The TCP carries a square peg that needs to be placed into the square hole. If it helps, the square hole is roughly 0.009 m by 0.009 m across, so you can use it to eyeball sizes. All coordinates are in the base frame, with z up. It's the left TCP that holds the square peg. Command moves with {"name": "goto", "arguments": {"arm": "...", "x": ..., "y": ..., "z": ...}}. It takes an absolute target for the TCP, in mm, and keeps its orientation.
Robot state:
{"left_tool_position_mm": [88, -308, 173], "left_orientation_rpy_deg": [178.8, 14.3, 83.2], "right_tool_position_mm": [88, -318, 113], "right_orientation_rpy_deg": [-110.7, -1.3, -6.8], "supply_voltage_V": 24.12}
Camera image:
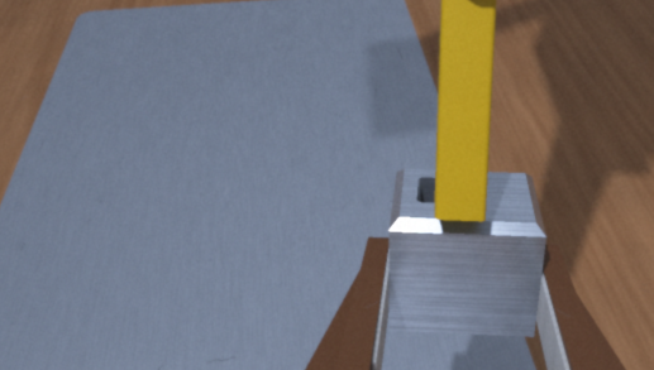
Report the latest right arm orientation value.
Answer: [-110.7, -1.3, -6.8]
